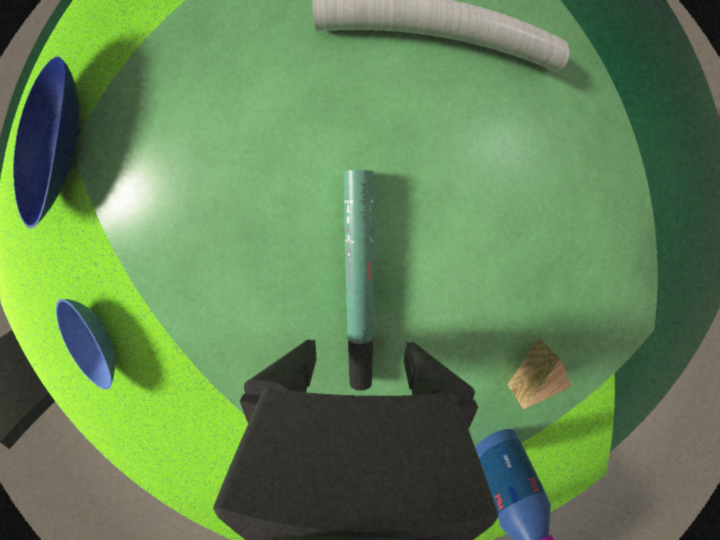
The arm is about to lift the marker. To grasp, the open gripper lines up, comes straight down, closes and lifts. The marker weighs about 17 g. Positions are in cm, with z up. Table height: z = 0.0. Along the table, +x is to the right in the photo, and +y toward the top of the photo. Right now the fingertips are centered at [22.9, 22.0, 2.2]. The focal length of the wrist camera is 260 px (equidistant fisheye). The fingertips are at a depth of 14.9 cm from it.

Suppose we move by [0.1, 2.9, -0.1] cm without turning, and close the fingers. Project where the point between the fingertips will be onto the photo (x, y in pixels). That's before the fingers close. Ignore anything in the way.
[361, 306]

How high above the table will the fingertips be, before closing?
2.1 cm

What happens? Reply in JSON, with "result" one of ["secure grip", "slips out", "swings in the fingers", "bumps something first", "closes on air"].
{"result": "closes on air"}

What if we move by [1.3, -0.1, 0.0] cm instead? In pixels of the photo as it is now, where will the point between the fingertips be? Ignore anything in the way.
[382, 353]

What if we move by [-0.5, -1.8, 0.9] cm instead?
[351, 383]

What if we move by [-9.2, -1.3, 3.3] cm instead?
[202, 389]

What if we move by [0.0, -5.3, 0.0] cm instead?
[360, 410]
